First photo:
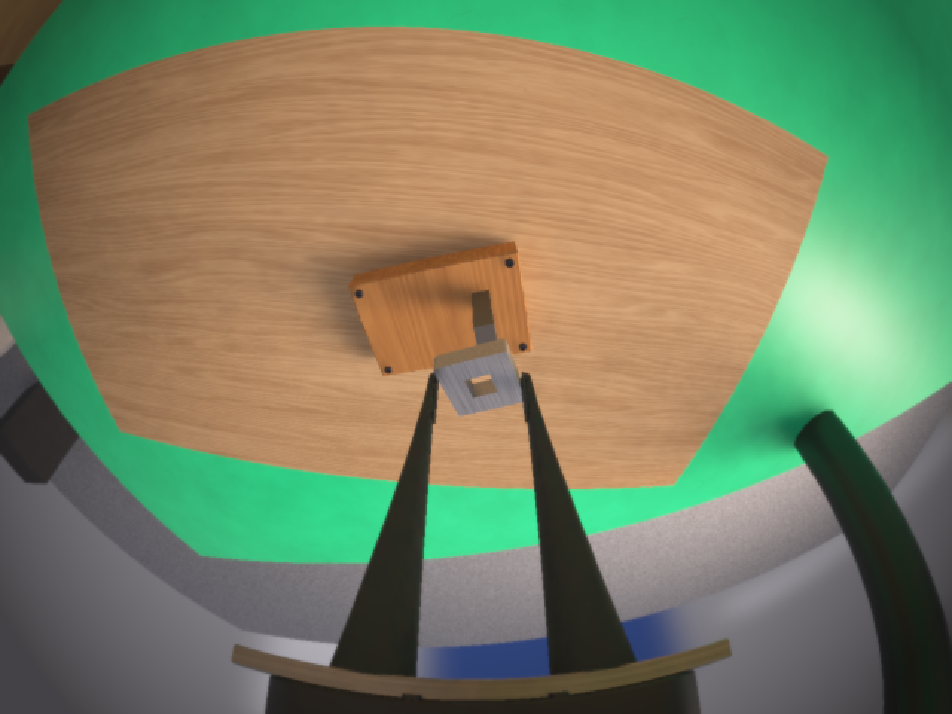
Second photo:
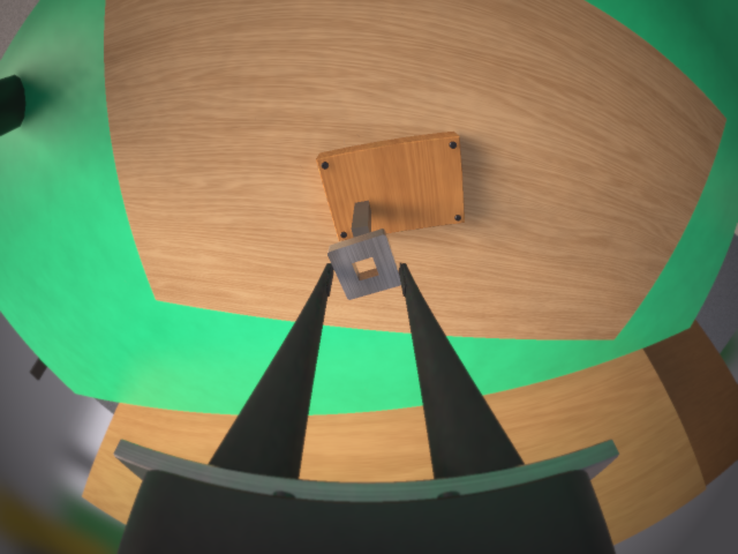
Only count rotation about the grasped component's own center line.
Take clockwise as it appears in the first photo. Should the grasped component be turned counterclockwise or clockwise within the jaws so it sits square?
Clockwise
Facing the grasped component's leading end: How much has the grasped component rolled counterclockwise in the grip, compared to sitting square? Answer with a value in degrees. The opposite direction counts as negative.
-19
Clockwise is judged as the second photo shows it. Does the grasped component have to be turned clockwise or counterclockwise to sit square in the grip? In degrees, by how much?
Clockwise, 19°
